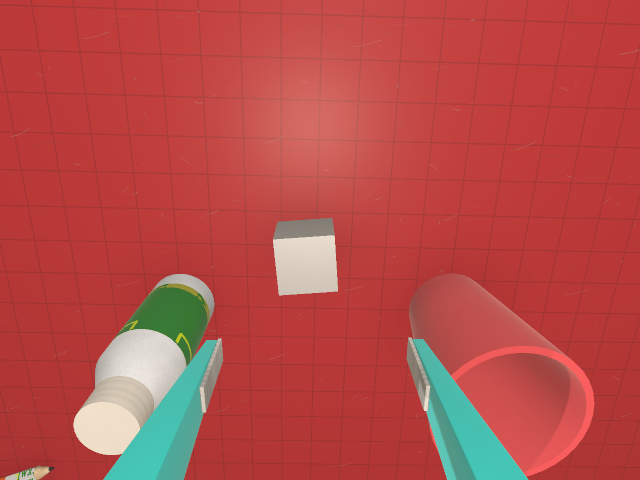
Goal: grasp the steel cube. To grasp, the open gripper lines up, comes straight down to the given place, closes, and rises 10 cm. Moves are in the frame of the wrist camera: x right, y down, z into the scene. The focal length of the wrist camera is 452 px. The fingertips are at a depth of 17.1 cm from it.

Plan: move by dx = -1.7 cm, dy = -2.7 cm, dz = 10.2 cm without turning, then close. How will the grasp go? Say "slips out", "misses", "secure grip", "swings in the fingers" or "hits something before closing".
secure grip

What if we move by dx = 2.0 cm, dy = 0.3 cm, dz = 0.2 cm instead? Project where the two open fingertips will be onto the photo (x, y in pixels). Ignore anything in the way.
(275, 356) and (457, 355)

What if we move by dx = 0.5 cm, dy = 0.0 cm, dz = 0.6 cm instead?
(237, 345) and (415, 344)

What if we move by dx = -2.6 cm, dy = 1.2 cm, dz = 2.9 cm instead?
(177, 360) and (335, 359)

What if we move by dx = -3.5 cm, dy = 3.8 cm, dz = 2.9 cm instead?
(158, 419) and (316, 418)
